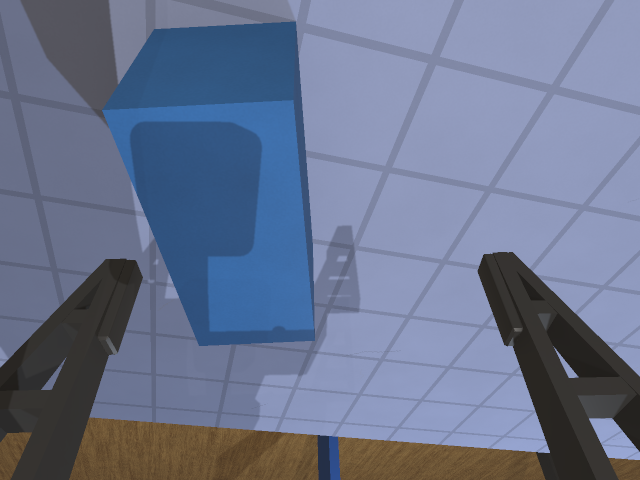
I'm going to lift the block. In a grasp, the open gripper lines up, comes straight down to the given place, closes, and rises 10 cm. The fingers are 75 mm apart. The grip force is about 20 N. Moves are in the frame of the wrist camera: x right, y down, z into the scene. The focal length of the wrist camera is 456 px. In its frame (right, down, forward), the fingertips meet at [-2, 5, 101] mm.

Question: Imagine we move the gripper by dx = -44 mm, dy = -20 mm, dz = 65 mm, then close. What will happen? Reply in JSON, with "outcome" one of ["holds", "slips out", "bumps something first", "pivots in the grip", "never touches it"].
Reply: {"outcome": "bumps something first"}

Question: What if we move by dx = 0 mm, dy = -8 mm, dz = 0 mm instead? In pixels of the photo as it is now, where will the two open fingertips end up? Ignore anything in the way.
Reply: [140, 231] and [479, 225]

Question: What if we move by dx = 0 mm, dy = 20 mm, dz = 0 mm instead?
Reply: [140, 357] and [479, 349]

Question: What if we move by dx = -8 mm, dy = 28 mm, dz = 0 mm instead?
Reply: [105, 393] and [445, 385]

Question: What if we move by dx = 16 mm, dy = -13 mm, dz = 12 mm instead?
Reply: [222, 213] and [525, 209]
